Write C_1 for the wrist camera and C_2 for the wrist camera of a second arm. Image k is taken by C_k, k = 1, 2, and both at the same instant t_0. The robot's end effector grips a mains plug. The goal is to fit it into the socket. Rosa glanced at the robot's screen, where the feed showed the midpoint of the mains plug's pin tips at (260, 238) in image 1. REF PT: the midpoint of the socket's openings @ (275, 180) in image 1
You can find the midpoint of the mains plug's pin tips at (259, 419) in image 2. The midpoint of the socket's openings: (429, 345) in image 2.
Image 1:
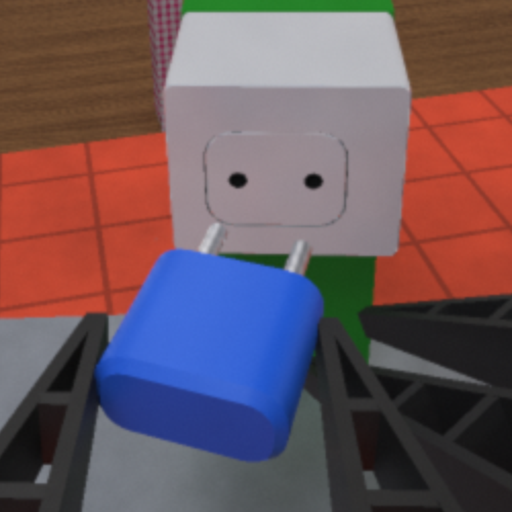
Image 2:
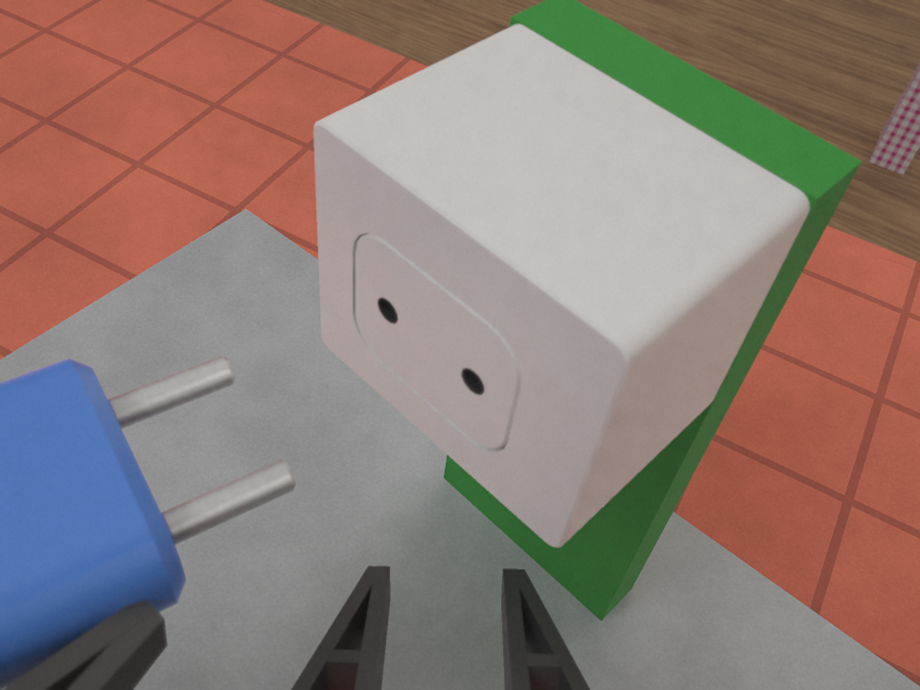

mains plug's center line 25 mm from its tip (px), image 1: (228, 315)
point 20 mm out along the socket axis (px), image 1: (274, 229)
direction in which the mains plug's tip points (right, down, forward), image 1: [0.29, -0.47, 0.83]
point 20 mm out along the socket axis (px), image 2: (329, 415)
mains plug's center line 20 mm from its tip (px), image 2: (112, 481)
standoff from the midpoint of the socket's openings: 29.9 mm
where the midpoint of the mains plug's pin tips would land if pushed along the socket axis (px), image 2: (418, 312)
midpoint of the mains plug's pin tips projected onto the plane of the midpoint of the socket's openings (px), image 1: (264, 163)
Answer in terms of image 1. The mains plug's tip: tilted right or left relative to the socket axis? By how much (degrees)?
13 degrees right
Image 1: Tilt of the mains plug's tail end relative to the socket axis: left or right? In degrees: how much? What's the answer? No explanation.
13 degrees left
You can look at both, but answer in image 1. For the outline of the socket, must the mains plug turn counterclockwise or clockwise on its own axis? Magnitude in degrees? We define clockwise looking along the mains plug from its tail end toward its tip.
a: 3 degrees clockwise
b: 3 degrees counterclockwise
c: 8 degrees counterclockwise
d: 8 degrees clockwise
b
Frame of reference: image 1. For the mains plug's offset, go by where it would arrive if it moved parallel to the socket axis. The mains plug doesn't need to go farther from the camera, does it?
Yes, it does.
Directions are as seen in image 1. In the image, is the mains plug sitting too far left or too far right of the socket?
Left
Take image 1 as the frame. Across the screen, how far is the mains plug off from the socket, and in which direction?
3.1 mm to the left
